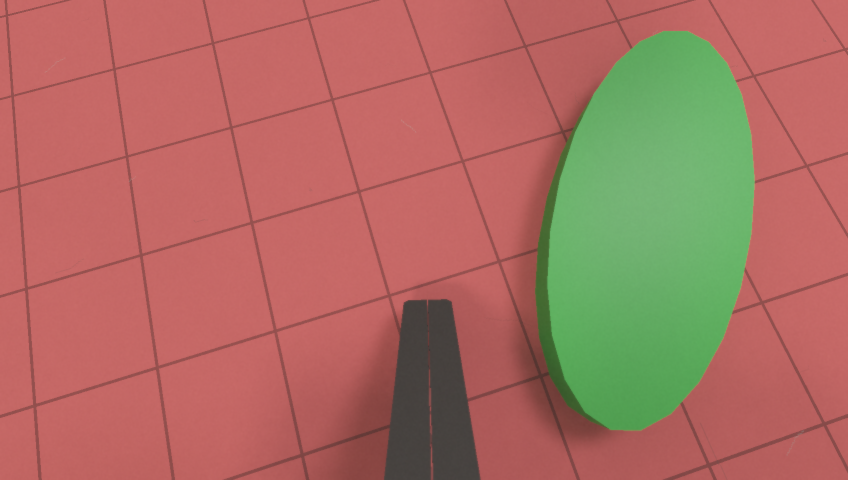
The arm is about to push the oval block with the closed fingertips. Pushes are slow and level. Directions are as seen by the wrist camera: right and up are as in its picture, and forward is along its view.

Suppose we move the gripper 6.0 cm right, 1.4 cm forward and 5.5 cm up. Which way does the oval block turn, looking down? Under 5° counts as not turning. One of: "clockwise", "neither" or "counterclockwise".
clockwise

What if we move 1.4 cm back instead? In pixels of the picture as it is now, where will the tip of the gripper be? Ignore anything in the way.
(428, 317)
